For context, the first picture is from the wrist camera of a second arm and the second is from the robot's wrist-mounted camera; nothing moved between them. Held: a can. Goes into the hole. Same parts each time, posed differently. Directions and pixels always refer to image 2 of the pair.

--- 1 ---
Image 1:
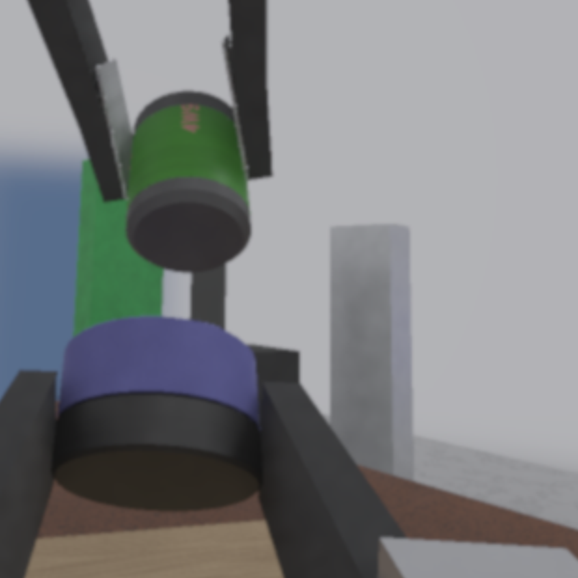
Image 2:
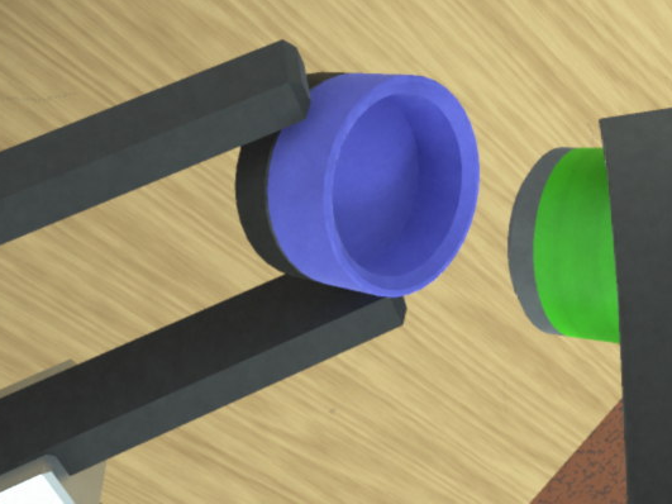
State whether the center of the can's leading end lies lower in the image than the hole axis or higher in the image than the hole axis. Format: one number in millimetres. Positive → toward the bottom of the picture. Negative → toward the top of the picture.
5.5
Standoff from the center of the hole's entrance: 29.0 mm

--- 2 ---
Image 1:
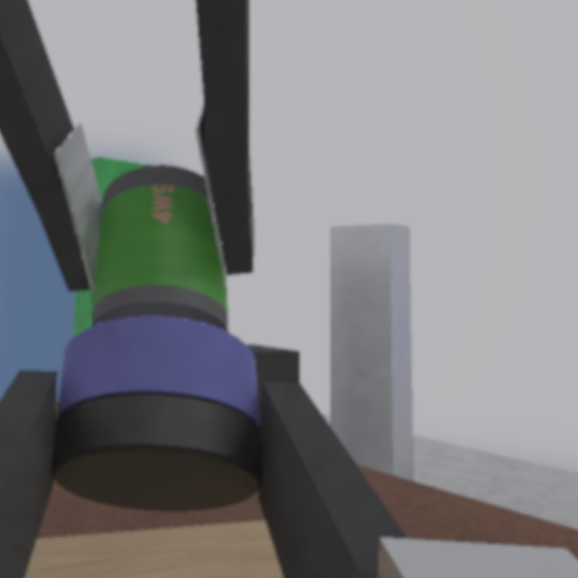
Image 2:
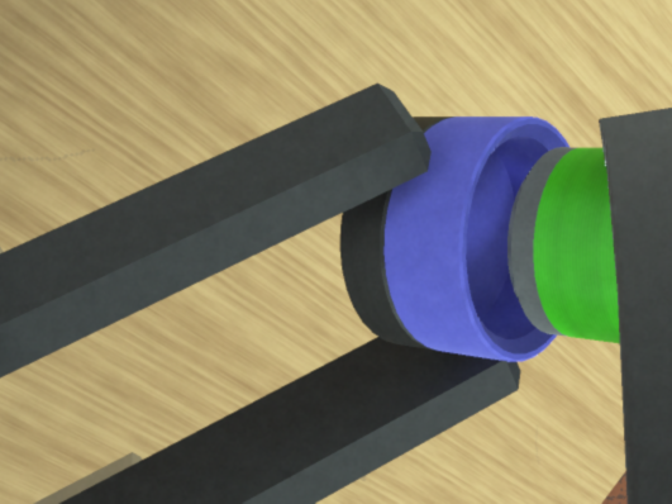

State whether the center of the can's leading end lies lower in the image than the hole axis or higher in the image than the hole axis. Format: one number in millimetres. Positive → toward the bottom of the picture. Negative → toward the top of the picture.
0.0
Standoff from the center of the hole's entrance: 3.5 mm

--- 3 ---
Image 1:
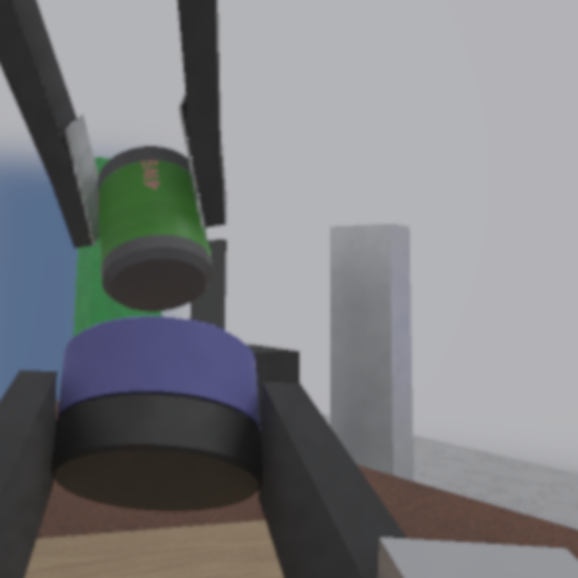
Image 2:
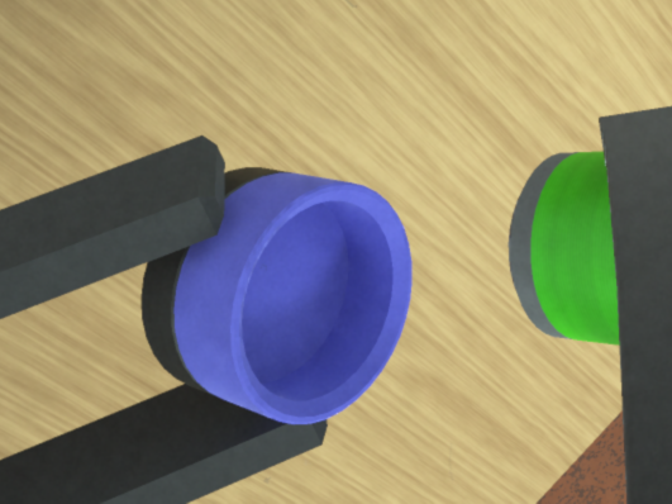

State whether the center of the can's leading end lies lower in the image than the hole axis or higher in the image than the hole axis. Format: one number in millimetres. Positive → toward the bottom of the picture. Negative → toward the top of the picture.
-16.7
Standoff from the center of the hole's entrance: 30.4 mm

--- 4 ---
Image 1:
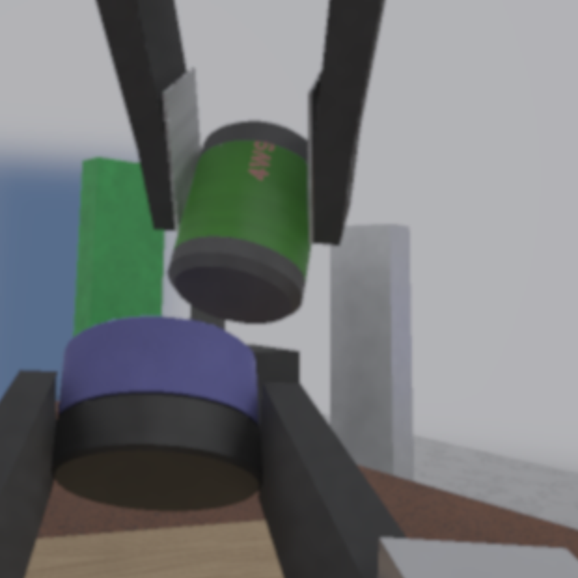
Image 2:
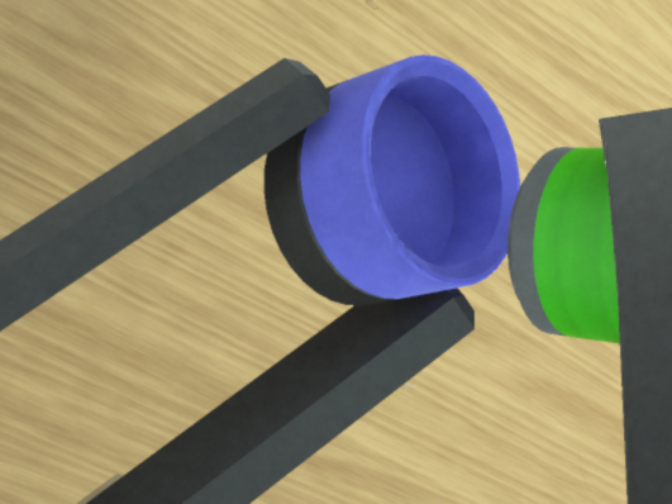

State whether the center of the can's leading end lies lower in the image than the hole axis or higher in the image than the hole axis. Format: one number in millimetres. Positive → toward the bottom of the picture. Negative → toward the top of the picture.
14.9
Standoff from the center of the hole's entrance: 13.3 mm

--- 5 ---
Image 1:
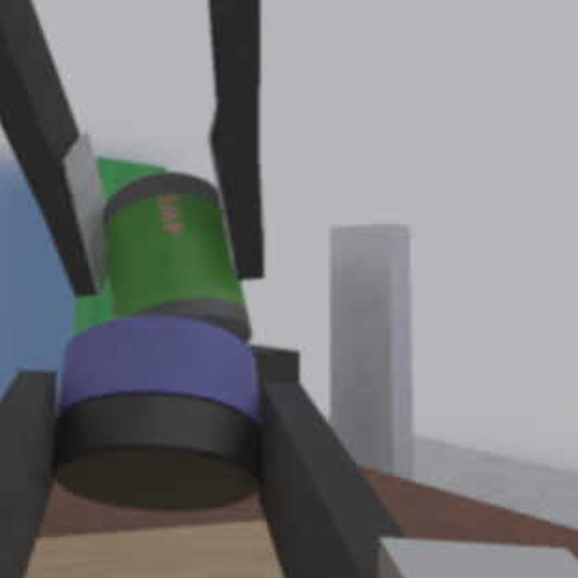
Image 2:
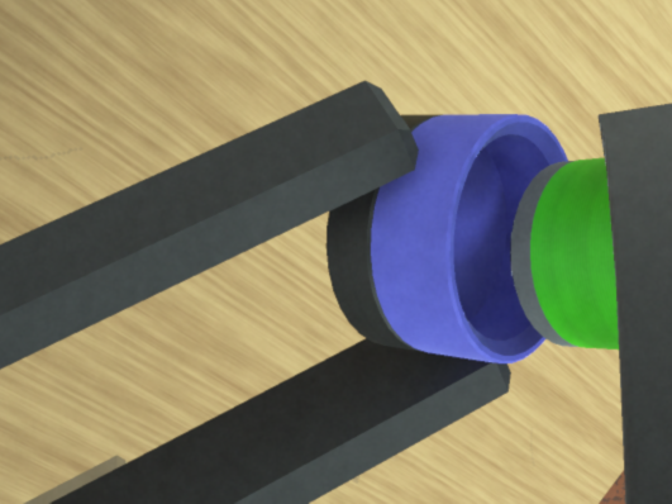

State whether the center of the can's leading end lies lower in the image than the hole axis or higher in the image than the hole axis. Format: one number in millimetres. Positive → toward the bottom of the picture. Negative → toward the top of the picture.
2.0
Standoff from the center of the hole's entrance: 3.5 mm

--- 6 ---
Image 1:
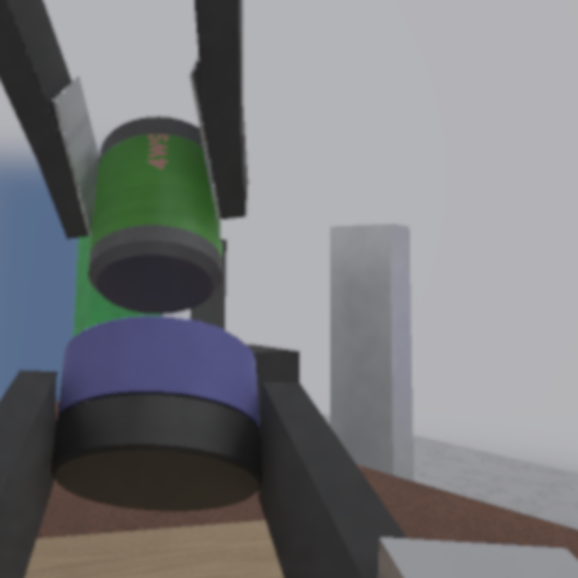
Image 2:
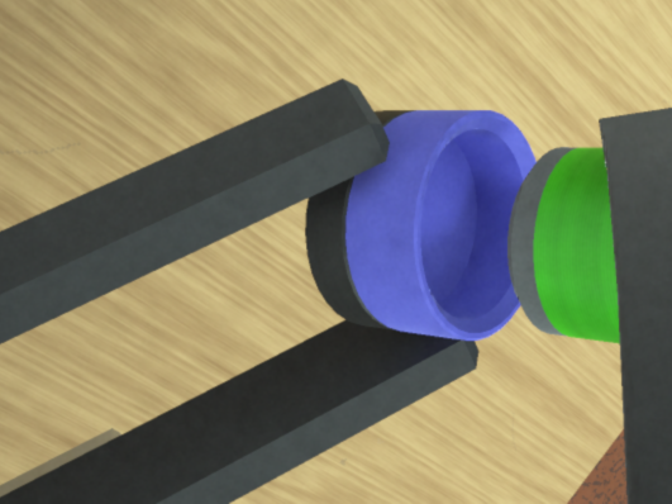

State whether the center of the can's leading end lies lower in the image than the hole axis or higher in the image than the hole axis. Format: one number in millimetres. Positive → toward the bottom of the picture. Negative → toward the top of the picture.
1.7
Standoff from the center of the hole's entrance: 14.9 mm
